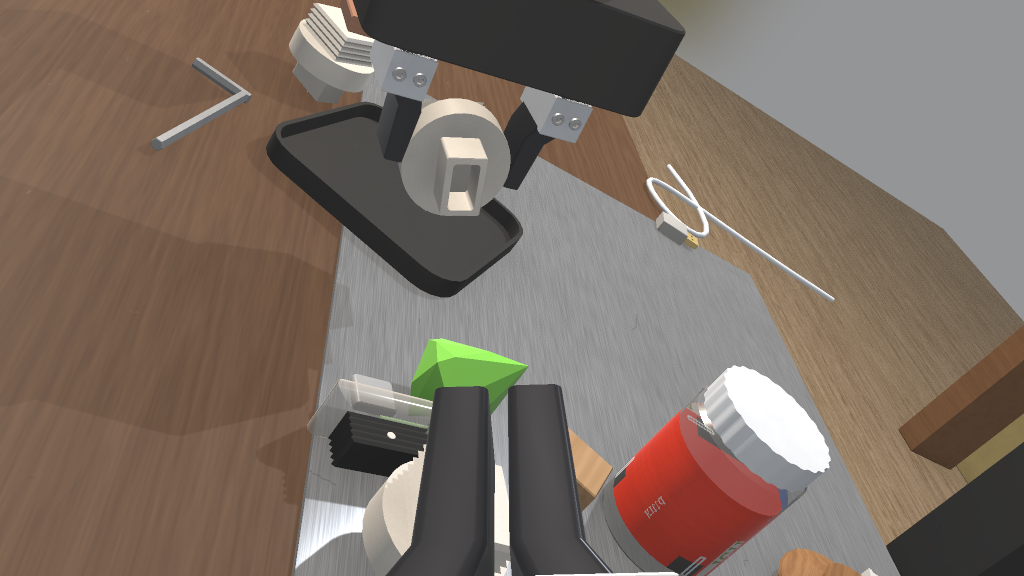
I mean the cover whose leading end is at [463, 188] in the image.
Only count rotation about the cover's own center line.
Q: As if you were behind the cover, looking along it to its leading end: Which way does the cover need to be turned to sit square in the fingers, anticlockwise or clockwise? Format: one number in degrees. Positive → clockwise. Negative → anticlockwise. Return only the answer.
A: -14
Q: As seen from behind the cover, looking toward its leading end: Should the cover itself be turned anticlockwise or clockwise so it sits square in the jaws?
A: anticlockwise
